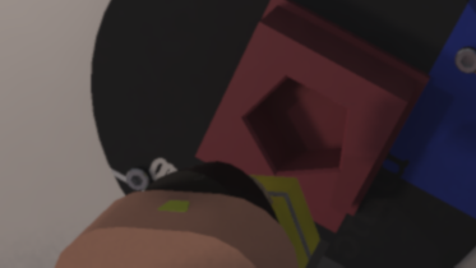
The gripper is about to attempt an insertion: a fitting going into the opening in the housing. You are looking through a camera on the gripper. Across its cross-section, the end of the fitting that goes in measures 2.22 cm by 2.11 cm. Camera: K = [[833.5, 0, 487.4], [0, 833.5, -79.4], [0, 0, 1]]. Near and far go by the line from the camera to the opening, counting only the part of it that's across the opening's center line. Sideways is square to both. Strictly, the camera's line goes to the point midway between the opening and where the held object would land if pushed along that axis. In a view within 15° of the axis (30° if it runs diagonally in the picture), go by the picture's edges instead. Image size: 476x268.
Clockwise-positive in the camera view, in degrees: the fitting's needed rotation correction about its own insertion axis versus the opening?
28°
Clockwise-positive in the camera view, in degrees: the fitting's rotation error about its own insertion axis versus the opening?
-28°
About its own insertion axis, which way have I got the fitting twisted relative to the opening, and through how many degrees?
Counterclockwise, through 28 degrees.
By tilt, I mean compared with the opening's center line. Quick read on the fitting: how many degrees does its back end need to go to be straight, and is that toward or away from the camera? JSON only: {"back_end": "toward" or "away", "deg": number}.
{"back_end": "away", "deg": 2}
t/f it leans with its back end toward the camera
true
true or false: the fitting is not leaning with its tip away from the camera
false
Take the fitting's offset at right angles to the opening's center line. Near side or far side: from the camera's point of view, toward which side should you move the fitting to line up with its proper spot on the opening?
Near side
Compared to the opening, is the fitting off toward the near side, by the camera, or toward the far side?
Toward the far side, 4.8 mm.
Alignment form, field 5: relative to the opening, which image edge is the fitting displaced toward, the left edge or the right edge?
Right edge
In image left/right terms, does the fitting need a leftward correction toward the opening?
Yes
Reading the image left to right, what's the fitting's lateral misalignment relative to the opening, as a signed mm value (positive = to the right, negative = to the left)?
+5.0 mm
